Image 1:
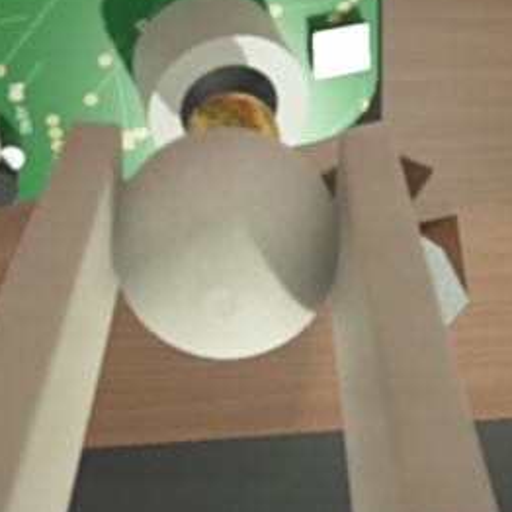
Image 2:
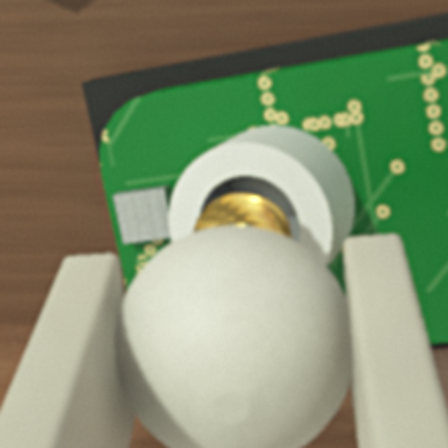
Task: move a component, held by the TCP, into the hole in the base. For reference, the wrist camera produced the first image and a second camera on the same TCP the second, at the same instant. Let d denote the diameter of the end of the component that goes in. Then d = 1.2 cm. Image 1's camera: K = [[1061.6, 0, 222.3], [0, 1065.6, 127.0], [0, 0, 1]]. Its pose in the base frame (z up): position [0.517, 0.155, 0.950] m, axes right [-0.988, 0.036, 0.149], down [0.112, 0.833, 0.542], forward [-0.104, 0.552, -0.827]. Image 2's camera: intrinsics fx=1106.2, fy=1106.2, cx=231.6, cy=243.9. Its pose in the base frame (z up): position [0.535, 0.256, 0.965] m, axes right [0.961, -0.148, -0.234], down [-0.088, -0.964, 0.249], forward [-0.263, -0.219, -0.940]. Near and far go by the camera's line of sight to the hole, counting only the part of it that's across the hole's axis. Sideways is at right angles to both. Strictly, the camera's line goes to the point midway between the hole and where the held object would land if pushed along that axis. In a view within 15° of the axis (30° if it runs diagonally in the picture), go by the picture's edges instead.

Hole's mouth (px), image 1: (229, 109)
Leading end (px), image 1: (232, 135)
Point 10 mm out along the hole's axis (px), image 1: (249, 152)
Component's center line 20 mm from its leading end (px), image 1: (227, 212)
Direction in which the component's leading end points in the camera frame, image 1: [0.03, -0.40, 0.92]
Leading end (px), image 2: (242, 238)
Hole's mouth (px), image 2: (248, 227)
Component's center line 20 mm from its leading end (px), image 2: (236, 316)
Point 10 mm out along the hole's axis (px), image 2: (222, 248)
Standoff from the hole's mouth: 5.9 mm
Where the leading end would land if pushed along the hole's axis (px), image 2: (256, 226)
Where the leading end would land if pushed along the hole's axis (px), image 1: (221, 110)
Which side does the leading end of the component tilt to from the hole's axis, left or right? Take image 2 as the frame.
Left
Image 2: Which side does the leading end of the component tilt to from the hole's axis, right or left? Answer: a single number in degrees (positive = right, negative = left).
-16
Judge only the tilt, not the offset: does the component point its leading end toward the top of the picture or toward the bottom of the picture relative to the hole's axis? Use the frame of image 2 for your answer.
Up
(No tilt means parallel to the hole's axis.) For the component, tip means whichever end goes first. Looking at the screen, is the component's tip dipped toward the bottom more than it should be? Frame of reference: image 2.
No
